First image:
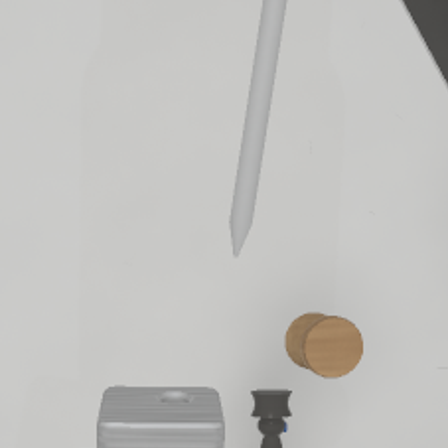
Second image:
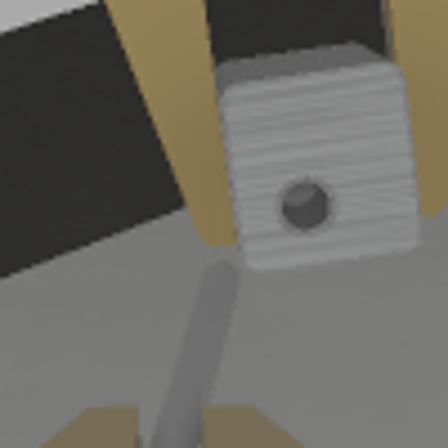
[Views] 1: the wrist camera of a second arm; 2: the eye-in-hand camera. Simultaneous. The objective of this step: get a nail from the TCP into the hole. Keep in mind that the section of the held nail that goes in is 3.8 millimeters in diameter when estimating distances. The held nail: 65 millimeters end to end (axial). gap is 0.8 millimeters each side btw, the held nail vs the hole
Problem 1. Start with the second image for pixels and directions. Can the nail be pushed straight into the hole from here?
Not yet. Swing the nail's rear end 6 degrees right and 9 degrees up in the image, pivoting on its tip. Move the nail 10 mm right and 3 mm up in the image. Then push it straight in.
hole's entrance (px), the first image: [174, 397]
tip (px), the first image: [235, 257]
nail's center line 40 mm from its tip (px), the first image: [273, 7]
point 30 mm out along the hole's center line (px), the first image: [177, 224]
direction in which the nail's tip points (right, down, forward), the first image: [-0.14, 0.97, 0.18]
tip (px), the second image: [225, 262]
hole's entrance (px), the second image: [306, 206]
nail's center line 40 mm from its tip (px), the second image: [185, 406]
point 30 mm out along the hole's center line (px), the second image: [326, 245]
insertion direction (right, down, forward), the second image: [0.03, -0.20, 0.98]
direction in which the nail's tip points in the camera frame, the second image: [0.13, -0.35, 0.93]
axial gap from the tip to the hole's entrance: 24 mm
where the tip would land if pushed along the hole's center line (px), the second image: [220, 229]
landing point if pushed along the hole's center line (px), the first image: [230, 396]

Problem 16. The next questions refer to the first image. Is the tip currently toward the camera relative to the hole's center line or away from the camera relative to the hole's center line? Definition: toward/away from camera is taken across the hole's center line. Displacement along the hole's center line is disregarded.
away
